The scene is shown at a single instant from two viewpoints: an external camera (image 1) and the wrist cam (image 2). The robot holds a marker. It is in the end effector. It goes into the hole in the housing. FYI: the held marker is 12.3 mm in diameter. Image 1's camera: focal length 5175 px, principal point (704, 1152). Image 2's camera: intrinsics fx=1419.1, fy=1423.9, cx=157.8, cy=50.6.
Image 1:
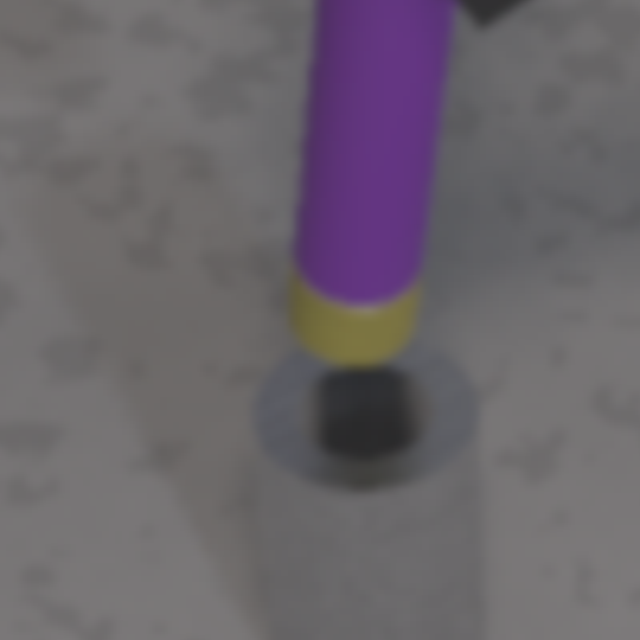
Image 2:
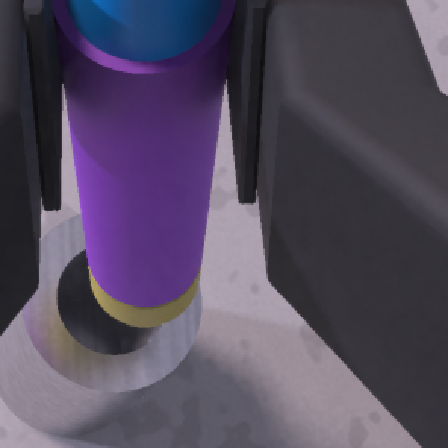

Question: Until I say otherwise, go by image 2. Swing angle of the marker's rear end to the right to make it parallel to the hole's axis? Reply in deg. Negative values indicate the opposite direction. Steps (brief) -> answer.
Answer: Leading end at (145, 274)
50 mm back along its center line: (144, 110)
If it were straight, that would be at (273, 116)
The difference has a component of 126.2 px to the left
At about 12.04 px/mm, that's 126.2 / 12.04 = 10.5 mm
Its rear end leans asin(10.5 / 50) = 12° that way, so its leading end points to the right
Final answer: 12

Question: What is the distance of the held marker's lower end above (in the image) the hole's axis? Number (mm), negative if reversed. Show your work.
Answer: Leading end at (145, 274), hole at (112, 298)
Gap along the axis ≈ 10.7 mm
Pushed straight in, it lands at (126, 297)
Its miss has a component of 1.2 px toward the top of the picture
Scale that way ≈ 8.29 px/mm
Offset = 1.2 / 8.29 = 0.1 mm
Final answer: 0.1

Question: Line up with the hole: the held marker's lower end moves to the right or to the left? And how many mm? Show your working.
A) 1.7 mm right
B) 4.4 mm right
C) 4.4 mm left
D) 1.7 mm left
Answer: Leading end at (145, 274), hole at (112, 298)
Gap along the axis ≈ 10.7 mm
Pushed straight in, it lands at (126, 297)
Its miss has a component of 13.9 px to the right
Scale that way ≈ 8.25 px/mm
Offset = 13.9 / 8.25 = 1.7 mm
Final answer: D

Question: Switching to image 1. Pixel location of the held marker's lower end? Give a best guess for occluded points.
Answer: (350, 319)

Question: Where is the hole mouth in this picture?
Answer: (365, 411)

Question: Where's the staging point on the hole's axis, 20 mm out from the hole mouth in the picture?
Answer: (357, 255)

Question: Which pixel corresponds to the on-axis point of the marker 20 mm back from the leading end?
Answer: (365, 187)

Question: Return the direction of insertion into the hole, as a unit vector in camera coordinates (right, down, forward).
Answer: [-0.01, 0.62, 0.79]

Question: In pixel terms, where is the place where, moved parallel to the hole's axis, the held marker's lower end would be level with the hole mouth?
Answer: (355, 402)
